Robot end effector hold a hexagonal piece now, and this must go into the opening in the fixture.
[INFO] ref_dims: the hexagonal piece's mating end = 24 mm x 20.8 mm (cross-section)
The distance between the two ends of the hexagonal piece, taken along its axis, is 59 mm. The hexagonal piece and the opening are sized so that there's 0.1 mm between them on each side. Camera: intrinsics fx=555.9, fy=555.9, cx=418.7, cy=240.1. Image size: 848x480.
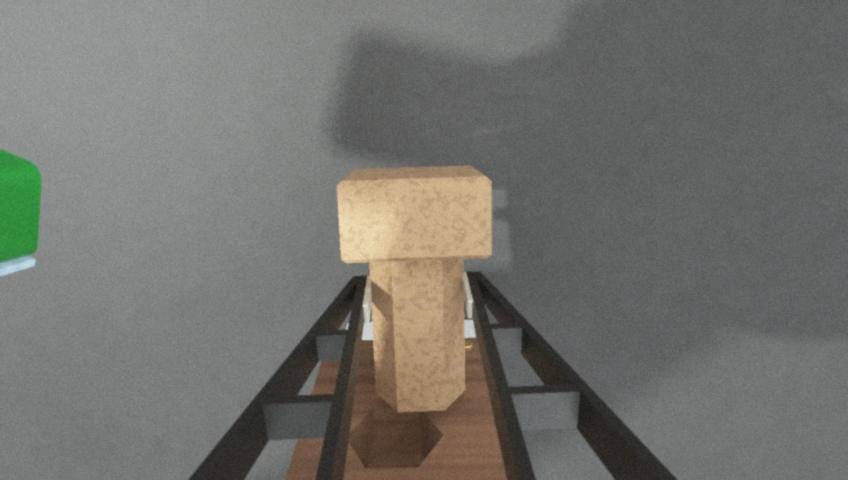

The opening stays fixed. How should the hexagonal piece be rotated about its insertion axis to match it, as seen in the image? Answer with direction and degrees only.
clockwise 2 degrees

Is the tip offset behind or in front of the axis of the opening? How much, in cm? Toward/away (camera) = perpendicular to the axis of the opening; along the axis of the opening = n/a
behind, 1.39 cm

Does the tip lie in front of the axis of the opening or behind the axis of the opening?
behind

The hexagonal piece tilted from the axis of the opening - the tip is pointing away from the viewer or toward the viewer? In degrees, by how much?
toward, 9 deg

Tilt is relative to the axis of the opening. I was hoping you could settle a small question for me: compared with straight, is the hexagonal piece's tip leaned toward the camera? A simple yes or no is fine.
Yes

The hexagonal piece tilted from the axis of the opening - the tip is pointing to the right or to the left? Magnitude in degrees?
left, 1 deg

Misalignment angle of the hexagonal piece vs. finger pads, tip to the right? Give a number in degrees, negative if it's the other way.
0
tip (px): (420,393)
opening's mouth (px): (394,436)
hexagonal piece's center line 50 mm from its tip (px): (414,209)
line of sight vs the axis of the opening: 50 deg
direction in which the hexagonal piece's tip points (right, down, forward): [0.03, 0.98, 0.21]
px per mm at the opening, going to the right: 4.1
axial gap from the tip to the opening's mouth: 0.17 cm
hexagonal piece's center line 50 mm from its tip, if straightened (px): (413,217)
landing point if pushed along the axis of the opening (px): (420,399)
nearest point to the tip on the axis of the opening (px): (394,430)
